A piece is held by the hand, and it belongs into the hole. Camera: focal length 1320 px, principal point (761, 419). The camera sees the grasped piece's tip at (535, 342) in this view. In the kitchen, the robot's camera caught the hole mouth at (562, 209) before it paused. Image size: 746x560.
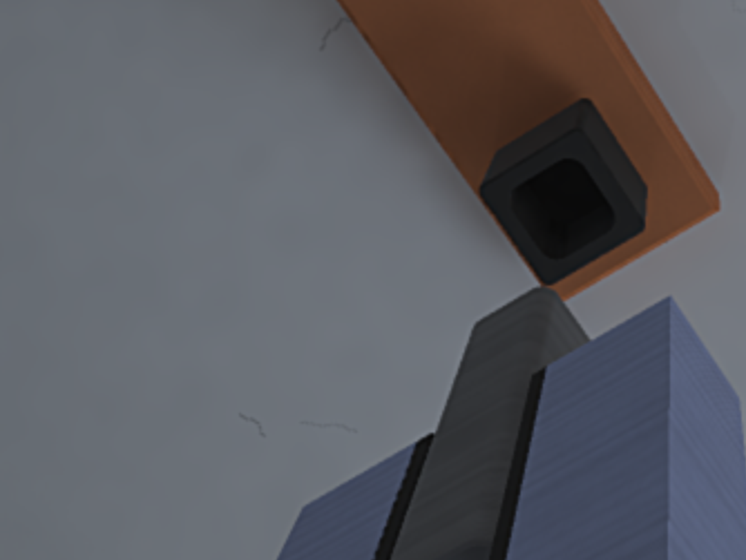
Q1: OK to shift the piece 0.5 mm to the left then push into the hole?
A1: Yes. It's already straight, so go ahead.
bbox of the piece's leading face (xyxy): [465, 278, 603, 403]
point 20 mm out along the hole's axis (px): (549, 262)
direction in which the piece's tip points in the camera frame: [-0.06, -0.45, 0.89]
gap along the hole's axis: 43.6 mm
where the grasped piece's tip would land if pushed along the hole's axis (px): (567, 208)
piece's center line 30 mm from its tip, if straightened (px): (499, 492)
